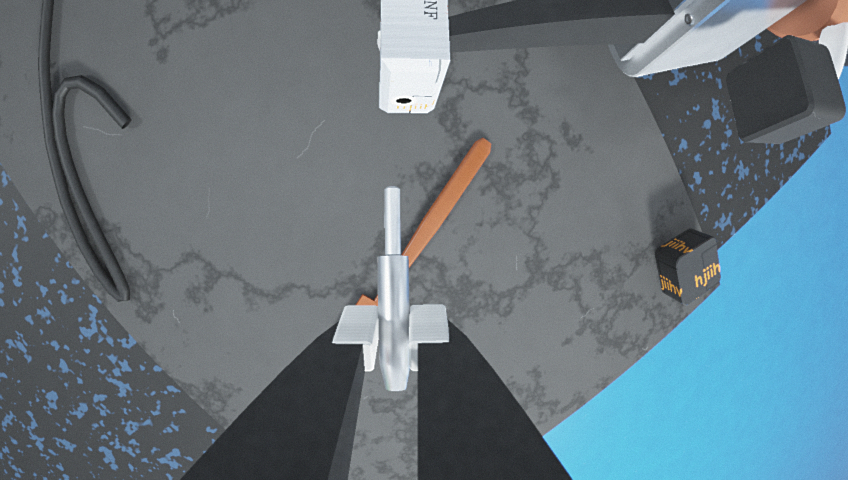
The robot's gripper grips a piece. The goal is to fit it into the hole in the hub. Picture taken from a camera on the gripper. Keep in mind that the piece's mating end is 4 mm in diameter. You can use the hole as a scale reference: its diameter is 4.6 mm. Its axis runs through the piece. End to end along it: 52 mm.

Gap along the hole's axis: 24.0 mm
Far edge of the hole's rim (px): (403, 103)
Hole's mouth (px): (403, 100)
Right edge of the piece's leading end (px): (397, 187)
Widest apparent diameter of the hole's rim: 17 px
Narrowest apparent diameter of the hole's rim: 6 px
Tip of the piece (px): (392, 187)
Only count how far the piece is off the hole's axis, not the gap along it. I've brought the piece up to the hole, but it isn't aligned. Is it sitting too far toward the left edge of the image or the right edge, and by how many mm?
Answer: The left edge, 3.2 mm
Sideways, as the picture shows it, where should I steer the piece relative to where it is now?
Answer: Further right
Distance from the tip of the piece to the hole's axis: 3.2 mm
